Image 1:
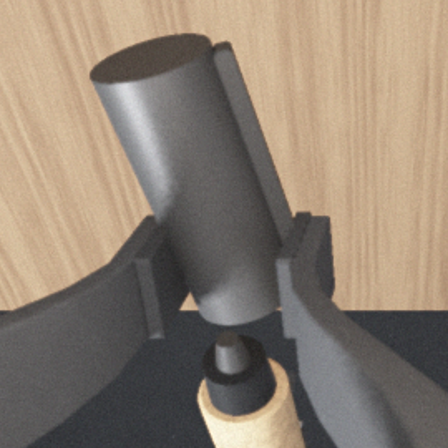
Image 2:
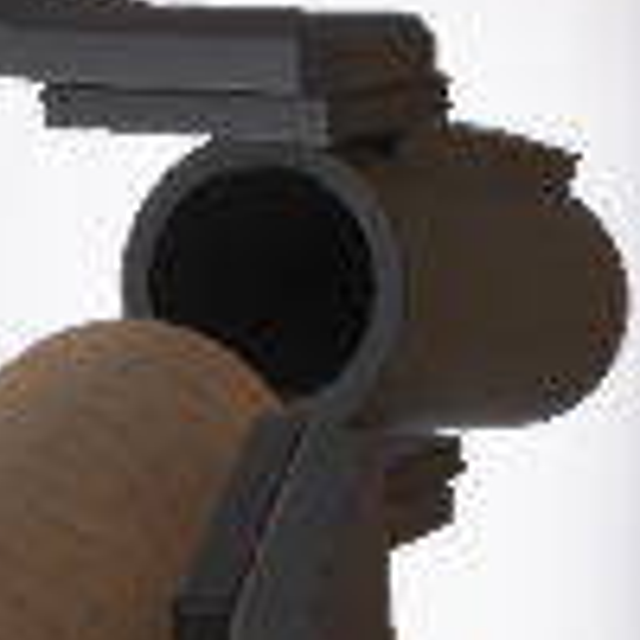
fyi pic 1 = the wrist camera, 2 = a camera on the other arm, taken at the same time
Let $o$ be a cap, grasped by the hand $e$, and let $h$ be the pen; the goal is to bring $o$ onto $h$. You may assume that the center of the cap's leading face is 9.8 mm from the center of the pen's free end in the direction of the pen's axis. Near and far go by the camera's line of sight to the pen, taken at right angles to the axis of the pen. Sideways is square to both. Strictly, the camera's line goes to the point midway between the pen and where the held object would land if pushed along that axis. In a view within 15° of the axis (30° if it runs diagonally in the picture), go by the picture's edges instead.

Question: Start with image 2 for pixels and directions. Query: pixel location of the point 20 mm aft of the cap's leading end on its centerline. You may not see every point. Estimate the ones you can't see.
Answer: (399, 294)

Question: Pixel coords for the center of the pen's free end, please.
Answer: (199, 424)

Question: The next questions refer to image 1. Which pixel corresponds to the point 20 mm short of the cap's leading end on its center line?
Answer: (203, 183)

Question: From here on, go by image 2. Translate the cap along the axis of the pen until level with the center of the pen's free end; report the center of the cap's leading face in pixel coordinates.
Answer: (223, 319)

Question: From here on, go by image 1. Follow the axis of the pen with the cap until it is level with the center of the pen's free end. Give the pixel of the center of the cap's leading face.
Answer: (260, 332)

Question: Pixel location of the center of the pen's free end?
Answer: (227, 339)

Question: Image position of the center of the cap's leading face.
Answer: (249, 293)

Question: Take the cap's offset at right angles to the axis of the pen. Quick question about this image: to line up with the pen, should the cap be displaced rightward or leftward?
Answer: It should be displaced leftward.

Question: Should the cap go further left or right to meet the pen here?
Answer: left

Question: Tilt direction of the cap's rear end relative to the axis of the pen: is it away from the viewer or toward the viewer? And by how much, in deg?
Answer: 15° away

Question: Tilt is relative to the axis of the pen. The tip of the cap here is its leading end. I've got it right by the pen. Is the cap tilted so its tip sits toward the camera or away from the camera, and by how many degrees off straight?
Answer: Tip toward the camera, 15°

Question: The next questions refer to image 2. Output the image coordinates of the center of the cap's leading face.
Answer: (261, 285)

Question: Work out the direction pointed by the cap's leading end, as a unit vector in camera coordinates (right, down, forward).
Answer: [-0.20, 0.08, -0.98]

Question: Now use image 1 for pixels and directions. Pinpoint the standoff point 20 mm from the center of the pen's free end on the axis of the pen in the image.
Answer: (199, 255)

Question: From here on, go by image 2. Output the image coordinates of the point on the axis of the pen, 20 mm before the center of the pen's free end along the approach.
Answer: (274, 348)

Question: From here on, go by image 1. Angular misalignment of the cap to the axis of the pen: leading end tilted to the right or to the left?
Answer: right

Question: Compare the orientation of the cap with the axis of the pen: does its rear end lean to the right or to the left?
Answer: left
